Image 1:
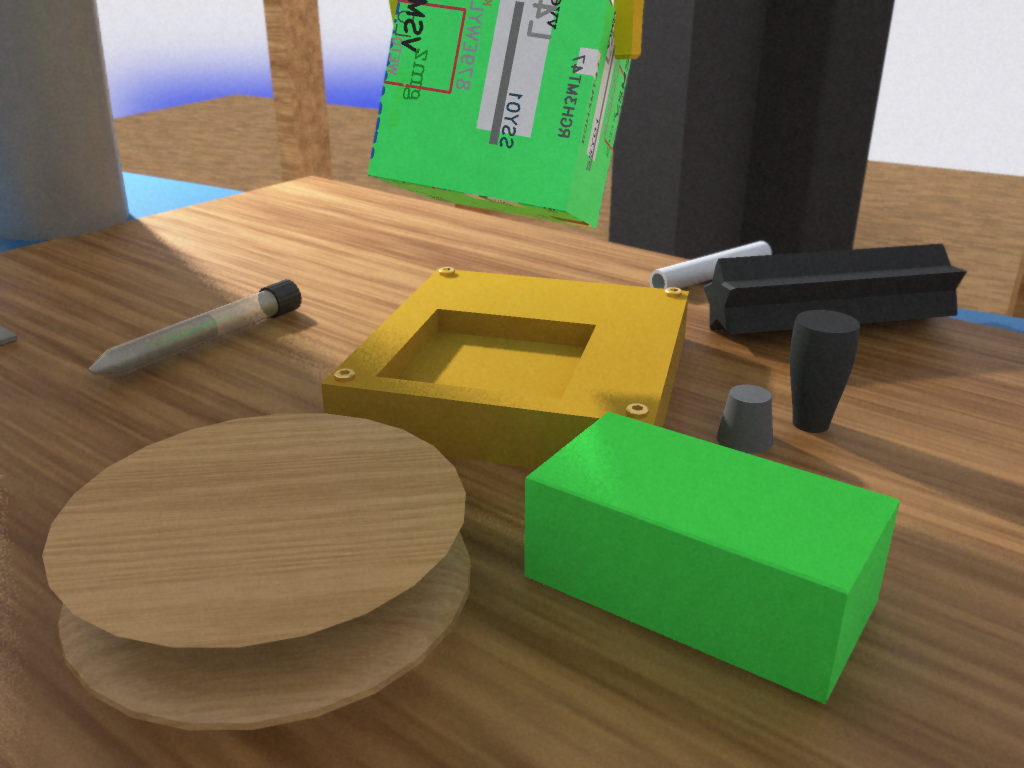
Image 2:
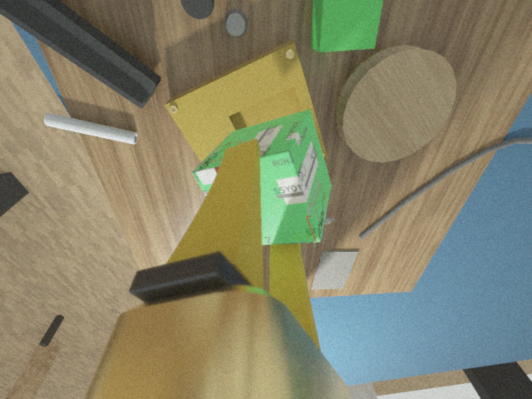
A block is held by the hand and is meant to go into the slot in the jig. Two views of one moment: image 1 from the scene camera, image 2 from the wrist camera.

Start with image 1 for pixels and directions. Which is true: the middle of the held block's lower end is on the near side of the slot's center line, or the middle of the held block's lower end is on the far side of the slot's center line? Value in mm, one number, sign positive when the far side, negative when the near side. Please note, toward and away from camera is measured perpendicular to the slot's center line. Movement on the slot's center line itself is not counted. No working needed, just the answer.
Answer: -1.4
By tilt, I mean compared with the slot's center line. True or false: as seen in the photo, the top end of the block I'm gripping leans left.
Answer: False
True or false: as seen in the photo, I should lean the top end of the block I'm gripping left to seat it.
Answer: True
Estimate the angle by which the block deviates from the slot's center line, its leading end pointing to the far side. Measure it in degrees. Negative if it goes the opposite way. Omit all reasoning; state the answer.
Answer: -19
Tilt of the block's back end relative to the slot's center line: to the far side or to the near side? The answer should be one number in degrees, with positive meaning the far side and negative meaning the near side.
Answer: +19
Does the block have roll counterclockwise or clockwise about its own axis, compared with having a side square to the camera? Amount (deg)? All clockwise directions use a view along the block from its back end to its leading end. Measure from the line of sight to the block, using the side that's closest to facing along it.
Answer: 16 deg clockwise
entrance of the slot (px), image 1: [492, 349]
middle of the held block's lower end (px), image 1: [490, 204]
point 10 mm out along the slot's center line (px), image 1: [492, 321]
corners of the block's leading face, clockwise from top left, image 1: [367, 175], [565, 212], [596, 229], [431, 199]
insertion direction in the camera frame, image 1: [0.00, 0.90, 0.44]
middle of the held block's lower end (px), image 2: [282, 158]
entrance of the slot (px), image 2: [273, 133]
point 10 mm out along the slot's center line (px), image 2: [275, 137]
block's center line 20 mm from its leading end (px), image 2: [275, 172]
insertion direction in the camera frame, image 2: [-0.07, -0.59, 0.80]
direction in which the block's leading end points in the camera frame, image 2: [0.30, -0.60, 0.74]
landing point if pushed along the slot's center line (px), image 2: [275, 132]
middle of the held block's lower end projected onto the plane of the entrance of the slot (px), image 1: [491, 350]
